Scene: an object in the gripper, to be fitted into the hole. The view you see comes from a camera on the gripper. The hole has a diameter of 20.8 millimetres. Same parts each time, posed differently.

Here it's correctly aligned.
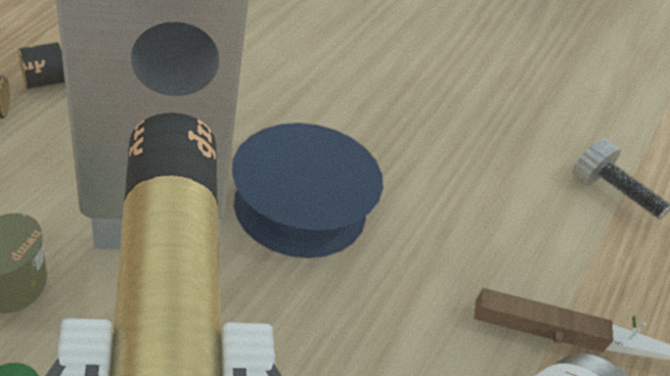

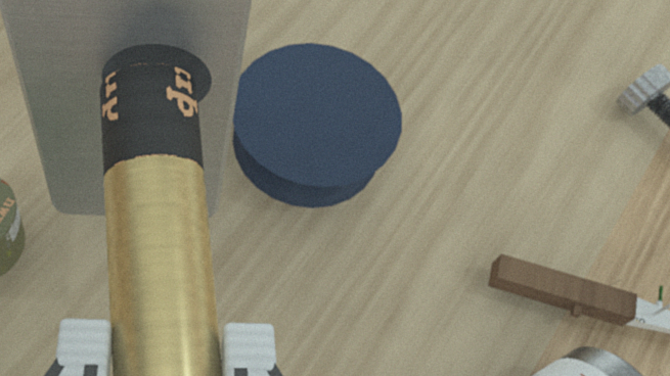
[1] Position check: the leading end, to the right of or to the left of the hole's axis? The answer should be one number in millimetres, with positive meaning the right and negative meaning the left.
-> -1.5
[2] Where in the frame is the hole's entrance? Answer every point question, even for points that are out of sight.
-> (156, 80)
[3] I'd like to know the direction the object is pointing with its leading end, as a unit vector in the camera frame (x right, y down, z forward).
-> [-0.08, -0.95, 0.30]
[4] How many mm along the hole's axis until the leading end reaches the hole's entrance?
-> 1.3 mm

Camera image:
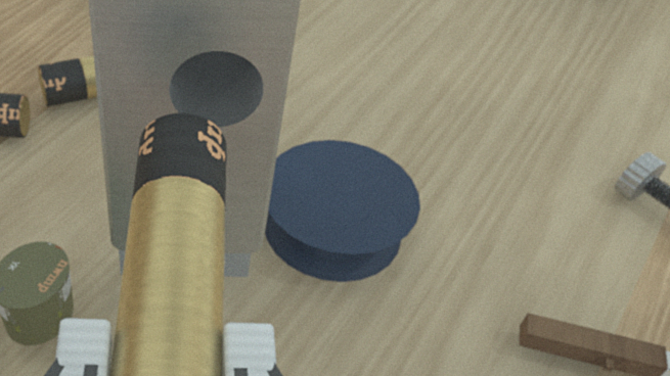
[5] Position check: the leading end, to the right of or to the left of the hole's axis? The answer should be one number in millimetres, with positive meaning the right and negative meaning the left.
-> -7.2
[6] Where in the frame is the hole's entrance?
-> (216, 90)
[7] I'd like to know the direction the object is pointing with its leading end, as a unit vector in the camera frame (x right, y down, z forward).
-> [0.04, -0.78, 0.62]
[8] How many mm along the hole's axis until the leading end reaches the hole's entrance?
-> 15.2 mm
